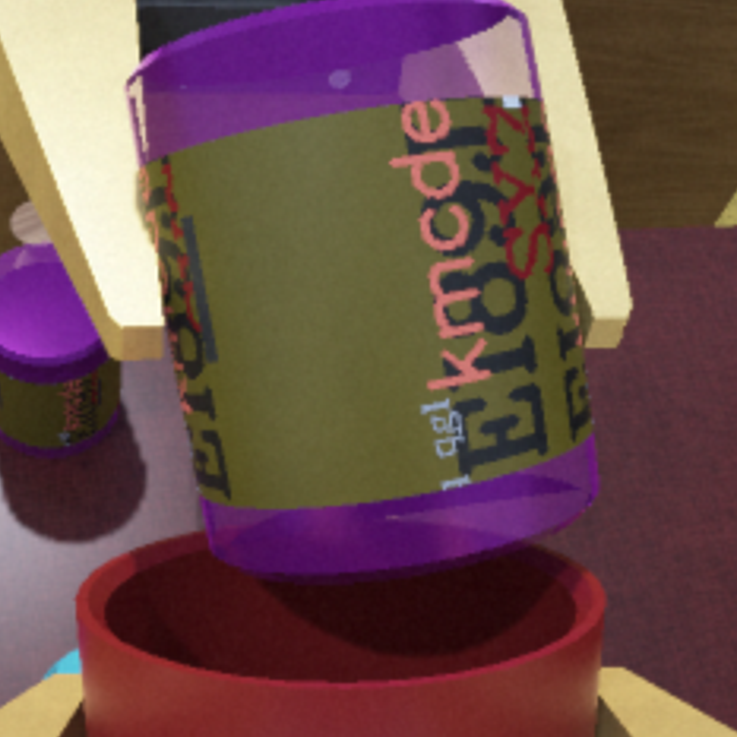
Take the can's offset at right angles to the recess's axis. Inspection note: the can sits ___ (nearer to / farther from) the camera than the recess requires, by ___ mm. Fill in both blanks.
Farther from, 16 mm
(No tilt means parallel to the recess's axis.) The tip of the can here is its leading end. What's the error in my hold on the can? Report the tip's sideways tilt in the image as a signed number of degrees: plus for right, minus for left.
9°
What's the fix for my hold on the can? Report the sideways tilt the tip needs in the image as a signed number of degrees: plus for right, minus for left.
-9°
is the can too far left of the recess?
no
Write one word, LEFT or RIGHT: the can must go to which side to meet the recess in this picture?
LEFT
